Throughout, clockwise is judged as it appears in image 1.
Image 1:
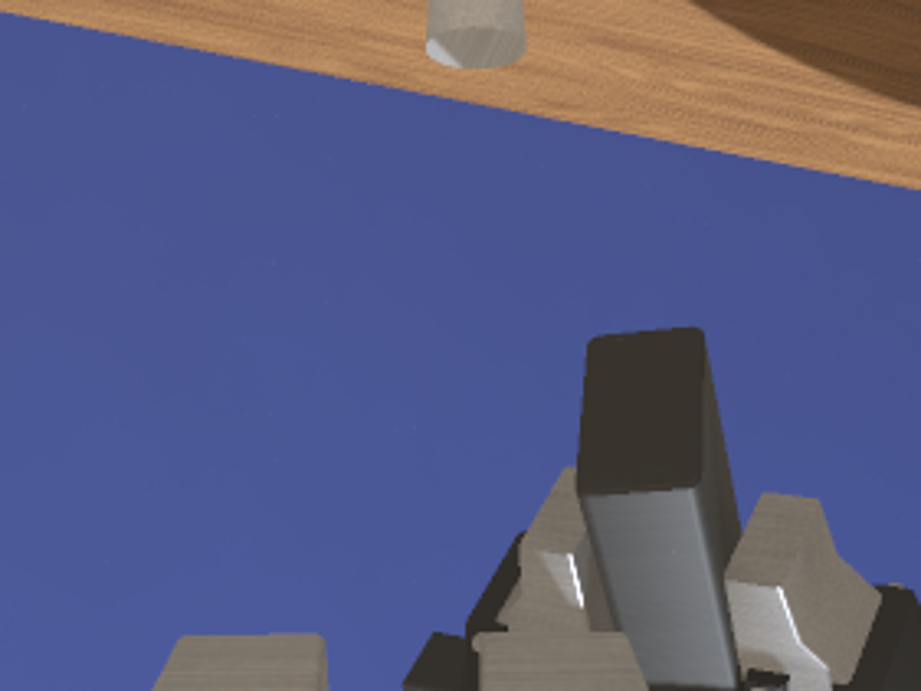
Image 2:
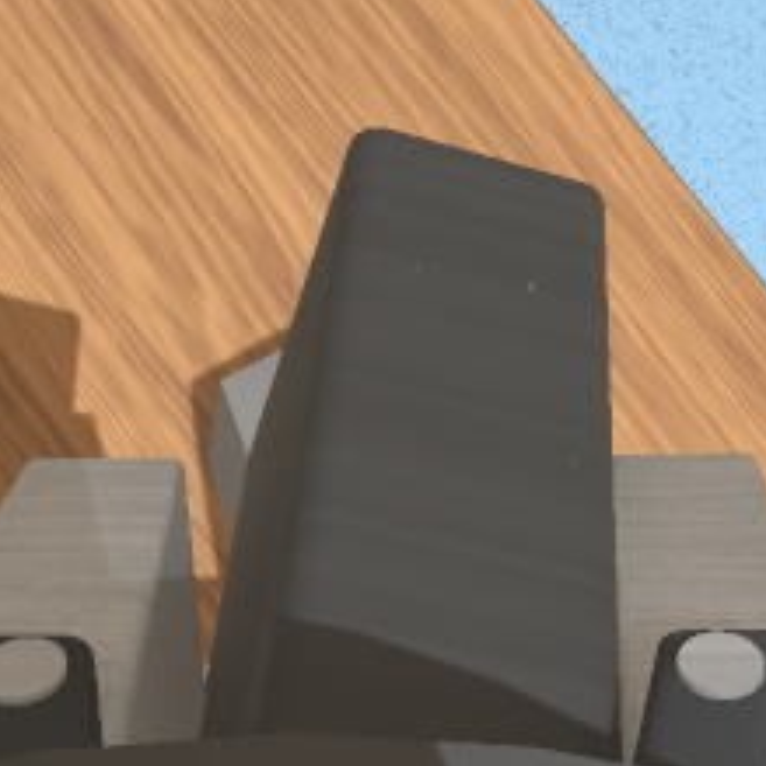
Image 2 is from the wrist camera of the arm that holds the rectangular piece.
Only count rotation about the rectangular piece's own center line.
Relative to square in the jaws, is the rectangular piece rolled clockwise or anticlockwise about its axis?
anticlockwise
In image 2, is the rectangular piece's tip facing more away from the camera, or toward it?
away
